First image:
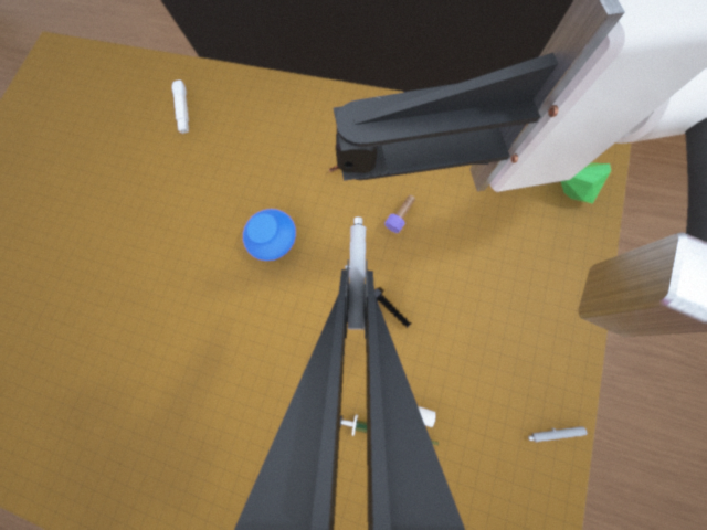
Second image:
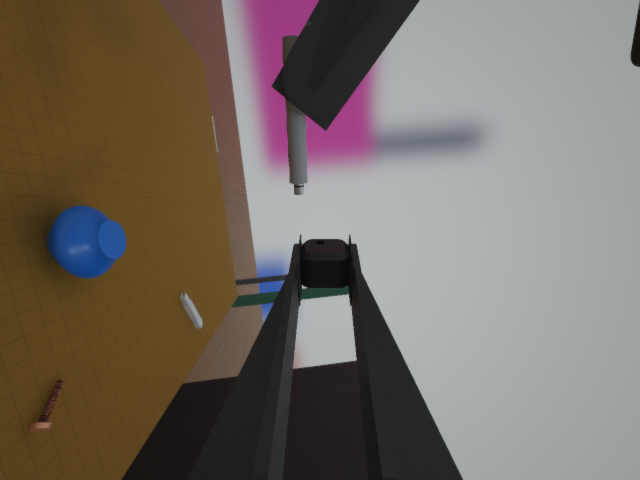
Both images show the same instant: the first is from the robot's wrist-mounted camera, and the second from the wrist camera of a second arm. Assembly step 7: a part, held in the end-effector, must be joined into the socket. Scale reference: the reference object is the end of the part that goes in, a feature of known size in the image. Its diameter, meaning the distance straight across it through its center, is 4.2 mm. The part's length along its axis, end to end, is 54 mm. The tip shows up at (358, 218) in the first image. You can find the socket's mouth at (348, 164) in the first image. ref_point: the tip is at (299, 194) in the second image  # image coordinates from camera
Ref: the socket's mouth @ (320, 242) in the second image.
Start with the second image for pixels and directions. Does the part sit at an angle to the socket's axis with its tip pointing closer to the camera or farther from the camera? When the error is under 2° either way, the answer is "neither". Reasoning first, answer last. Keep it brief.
If it were straight, the part would be seen about 75° from end-on
It's seen about 75° from end-on
Its tail end leans 75 - 75 = 0°
Answer: neither
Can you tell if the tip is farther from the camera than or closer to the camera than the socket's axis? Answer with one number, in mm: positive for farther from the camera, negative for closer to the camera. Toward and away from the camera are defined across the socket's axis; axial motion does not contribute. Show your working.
The second image: tip at (299, 194), socket at (320, 242)
The first image: tip at (358, 218), socket at (348, 164)
Let g be the gap along the axis, d the offset away from the second image's camera, and s the offset to the right in the second image
s ≈ -8.9 mm
In the second image it looks 20.5 mm out along the axis: 0.91 g + 0.42 d + 0.02 s = 20.5
In the first image it looks 5.9 mm across the axis (right is positive): -0.99 d - 0.1 s = 5.9
Solving: g = 25.1 mm, d = -5.1 mm
Answer: -5.1
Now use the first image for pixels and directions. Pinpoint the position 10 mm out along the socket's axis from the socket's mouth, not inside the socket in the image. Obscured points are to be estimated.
(347, 182)
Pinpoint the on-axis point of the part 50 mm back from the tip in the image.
(356, 319)
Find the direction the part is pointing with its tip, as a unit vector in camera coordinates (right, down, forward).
[0.02, -0.96, 0.28]
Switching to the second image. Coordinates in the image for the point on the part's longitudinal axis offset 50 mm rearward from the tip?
(293, 52)
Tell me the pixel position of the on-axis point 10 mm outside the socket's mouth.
(319, 222)
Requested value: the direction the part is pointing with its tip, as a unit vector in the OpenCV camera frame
[0.00, 0.91, 0.42]
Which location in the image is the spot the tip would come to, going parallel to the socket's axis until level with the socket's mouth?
(301, 247)
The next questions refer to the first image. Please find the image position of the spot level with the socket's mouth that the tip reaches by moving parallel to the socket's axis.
(359, 175)
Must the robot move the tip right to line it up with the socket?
No
